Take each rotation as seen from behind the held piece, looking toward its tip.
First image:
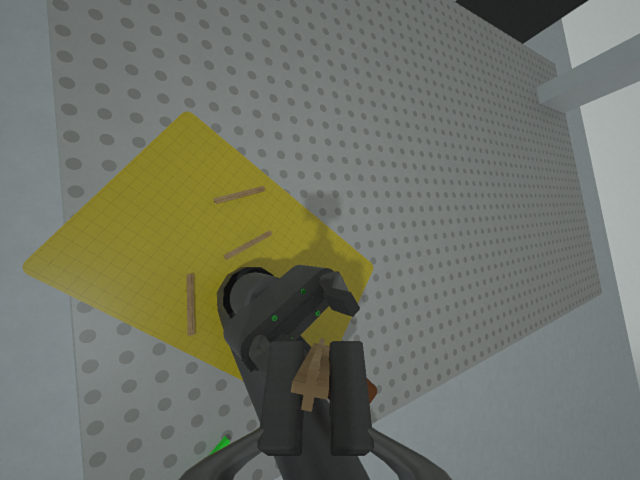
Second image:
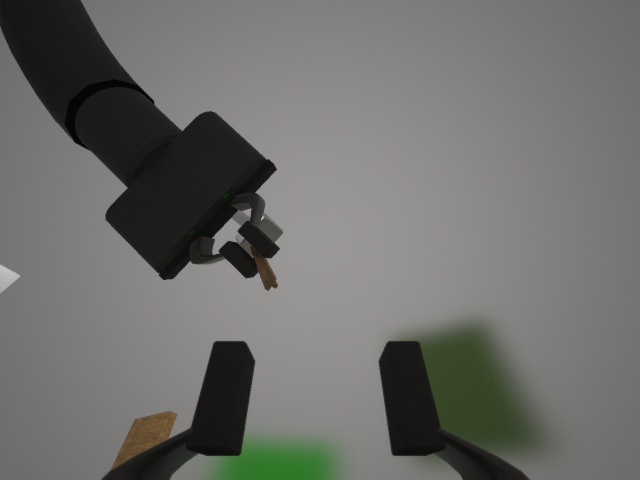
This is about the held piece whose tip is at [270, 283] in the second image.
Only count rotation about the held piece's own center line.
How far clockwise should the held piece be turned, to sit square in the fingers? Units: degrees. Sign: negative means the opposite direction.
-10
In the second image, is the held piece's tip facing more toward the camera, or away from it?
toward
